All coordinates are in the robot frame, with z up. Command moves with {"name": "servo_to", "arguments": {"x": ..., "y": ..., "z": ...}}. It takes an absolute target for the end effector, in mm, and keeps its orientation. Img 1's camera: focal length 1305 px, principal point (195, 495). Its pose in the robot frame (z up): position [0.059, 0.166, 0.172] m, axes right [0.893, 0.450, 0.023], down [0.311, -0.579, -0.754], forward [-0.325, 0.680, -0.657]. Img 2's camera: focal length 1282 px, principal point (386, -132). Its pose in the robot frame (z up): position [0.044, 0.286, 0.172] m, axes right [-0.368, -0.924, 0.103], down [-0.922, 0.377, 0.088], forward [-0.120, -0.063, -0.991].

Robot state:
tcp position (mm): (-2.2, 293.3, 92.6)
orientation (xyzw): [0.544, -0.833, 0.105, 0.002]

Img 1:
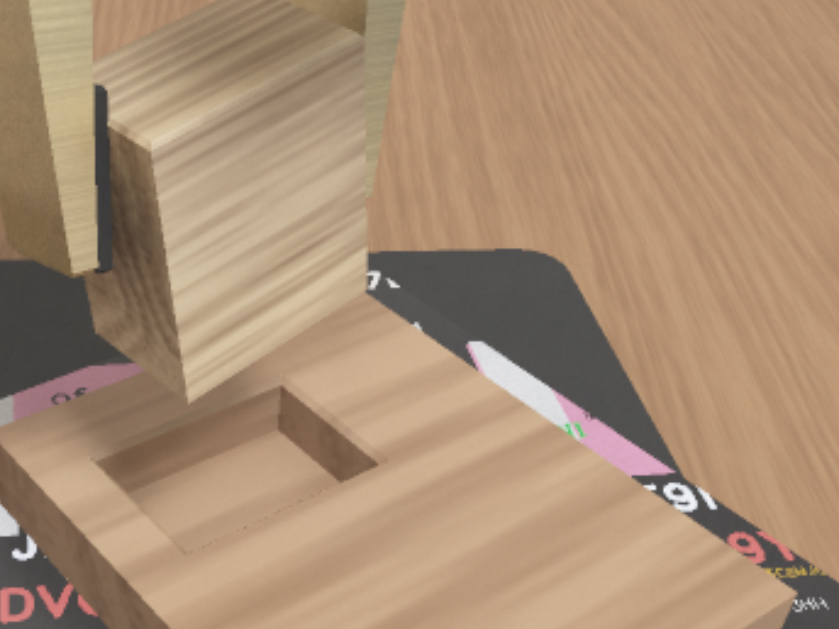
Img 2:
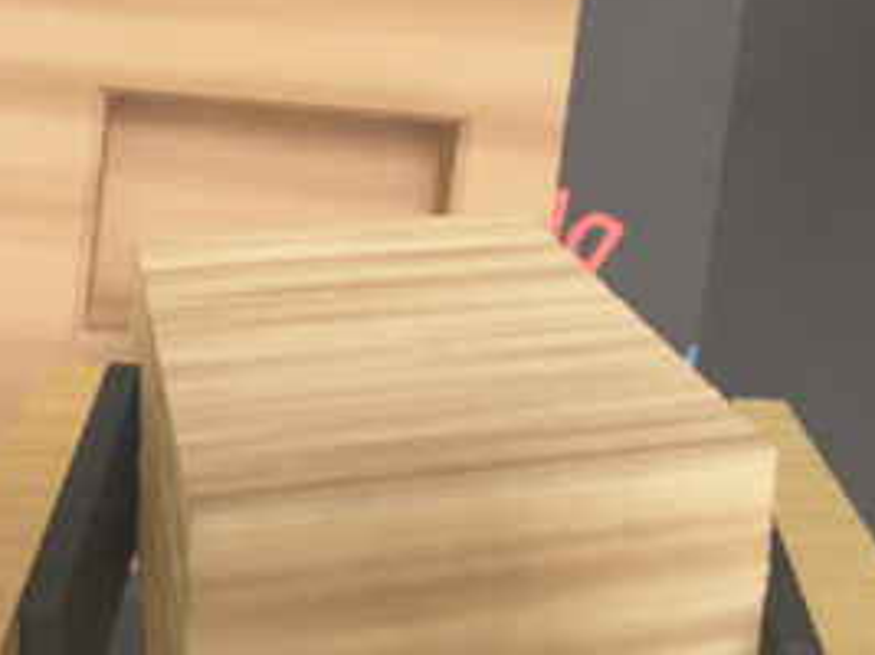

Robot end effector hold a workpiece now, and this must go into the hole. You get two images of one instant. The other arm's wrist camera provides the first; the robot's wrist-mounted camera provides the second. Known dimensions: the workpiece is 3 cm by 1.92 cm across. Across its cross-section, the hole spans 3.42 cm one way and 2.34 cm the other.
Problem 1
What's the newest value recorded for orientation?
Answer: [0.544, -0.833, 0.105, 0.002]
